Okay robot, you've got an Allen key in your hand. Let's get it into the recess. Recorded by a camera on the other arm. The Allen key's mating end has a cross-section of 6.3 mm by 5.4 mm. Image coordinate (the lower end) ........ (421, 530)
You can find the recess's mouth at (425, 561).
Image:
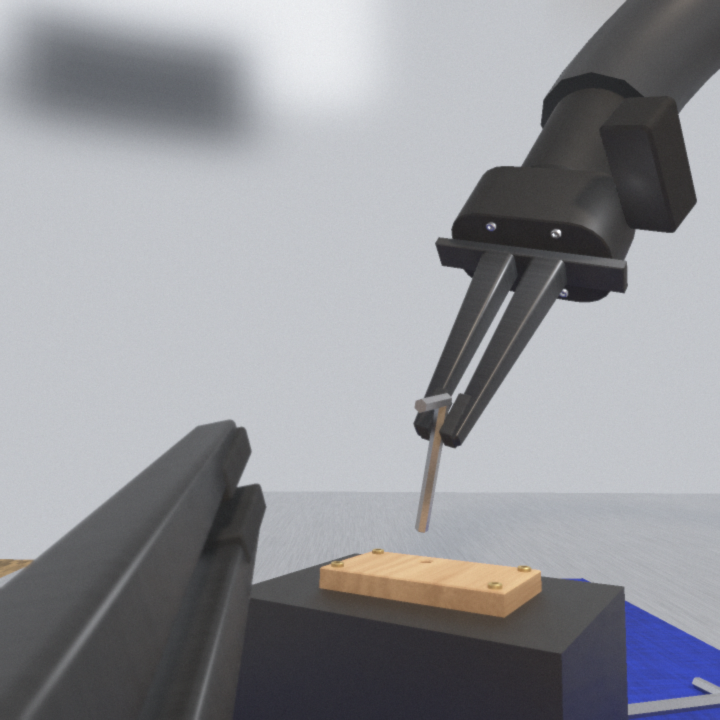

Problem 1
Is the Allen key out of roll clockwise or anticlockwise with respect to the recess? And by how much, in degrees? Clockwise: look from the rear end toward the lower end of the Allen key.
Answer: Hard to tell from this view: probably between 11 degrees clockwise and 23 degrees anticlockwise. A closer look or another angle would help.

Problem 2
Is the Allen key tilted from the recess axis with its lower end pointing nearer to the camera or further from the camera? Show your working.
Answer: If it were straight, the Allen key would be seen about 81° from end-on
It's seen about 68° from end-on
Its rear end leans 81 - 68 = 13° nearer to the camera, so its lower end points further from the camera
Answer: Further

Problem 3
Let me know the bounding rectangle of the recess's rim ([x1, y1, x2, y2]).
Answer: [418, 559, 432, 562]

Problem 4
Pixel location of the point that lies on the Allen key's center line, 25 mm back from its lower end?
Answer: (430, 478)

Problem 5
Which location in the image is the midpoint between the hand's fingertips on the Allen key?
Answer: (435, 437)

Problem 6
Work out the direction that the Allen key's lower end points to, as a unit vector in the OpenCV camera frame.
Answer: [-0.14, 0.98, 0.16]

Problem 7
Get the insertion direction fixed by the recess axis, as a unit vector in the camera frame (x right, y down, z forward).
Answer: [-0.01, 1.00, -0.09]

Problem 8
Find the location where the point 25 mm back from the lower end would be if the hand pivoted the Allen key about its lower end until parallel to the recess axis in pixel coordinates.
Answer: (421, 475)

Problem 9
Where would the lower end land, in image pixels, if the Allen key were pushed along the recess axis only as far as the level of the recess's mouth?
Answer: (421, 558)
